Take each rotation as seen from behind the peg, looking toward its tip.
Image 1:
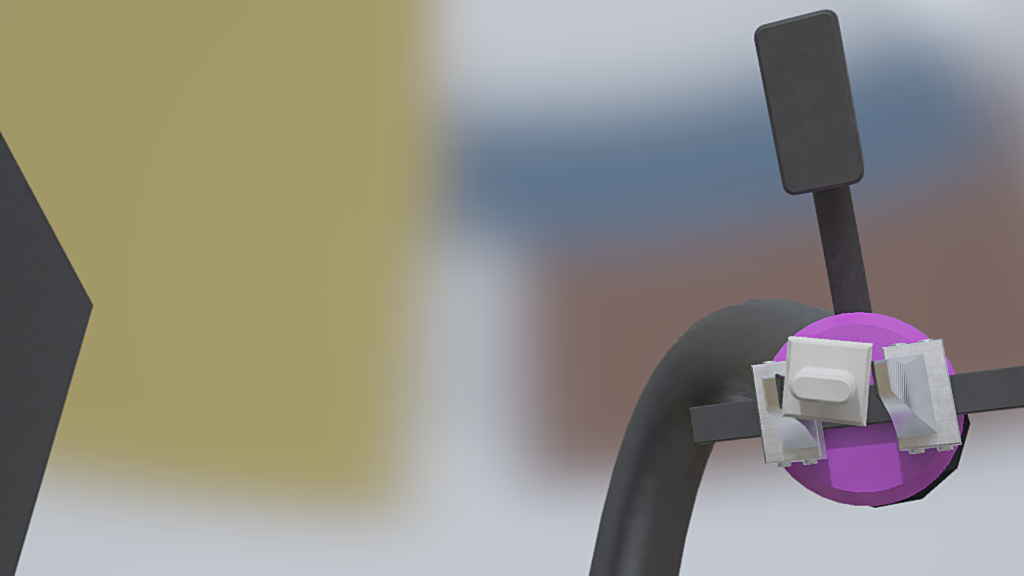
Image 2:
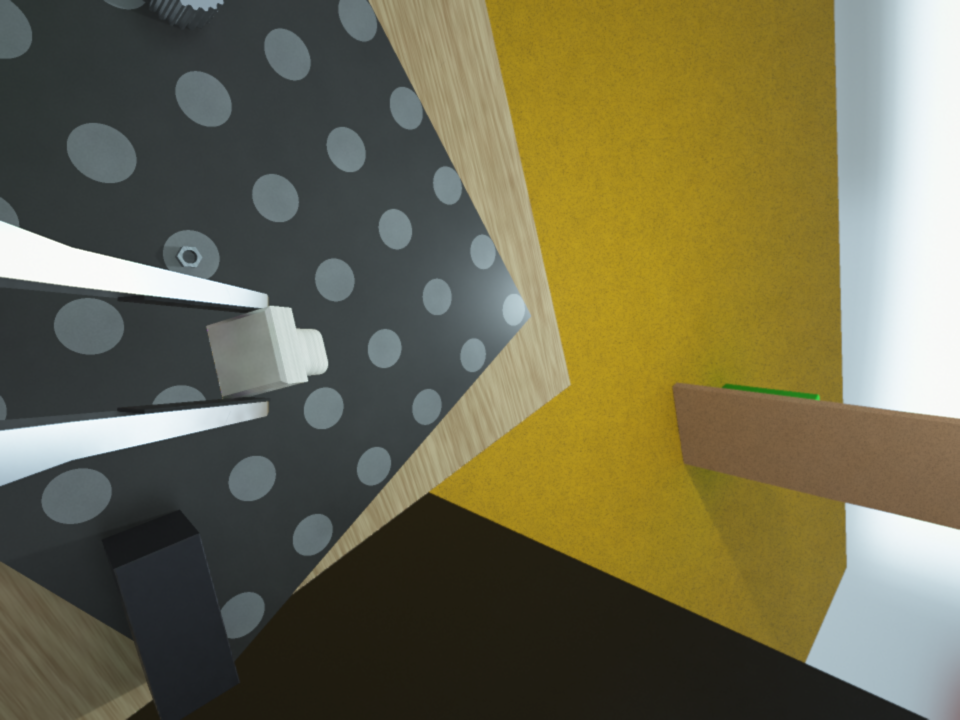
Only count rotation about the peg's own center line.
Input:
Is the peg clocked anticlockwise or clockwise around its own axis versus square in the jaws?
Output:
Anticlockwise
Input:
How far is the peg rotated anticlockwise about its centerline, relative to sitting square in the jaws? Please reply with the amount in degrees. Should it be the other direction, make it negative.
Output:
14
